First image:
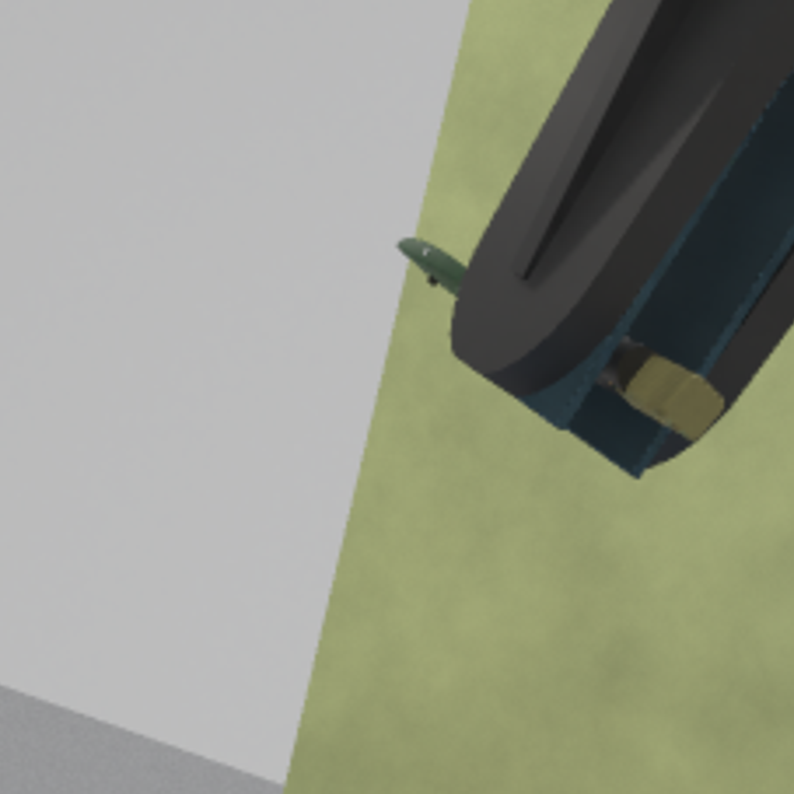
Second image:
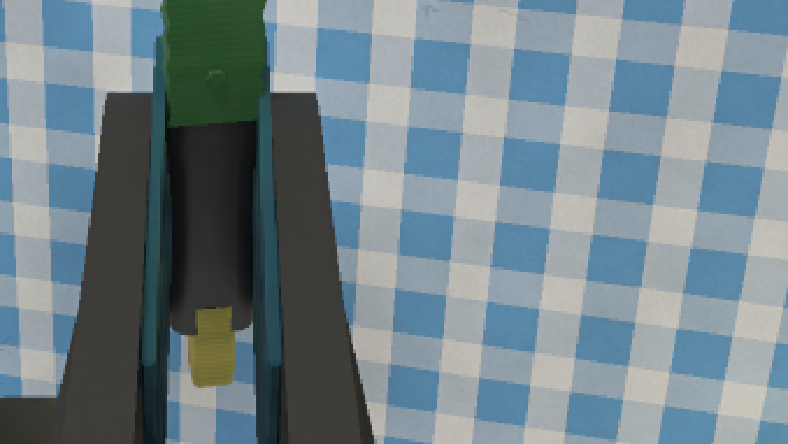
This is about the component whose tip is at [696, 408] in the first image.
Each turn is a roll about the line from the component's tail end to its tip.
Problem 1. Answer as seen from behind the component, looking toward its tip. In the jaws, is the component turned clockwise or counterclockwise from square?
counterclockwise
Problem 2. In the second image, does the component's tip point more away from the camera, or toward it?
away
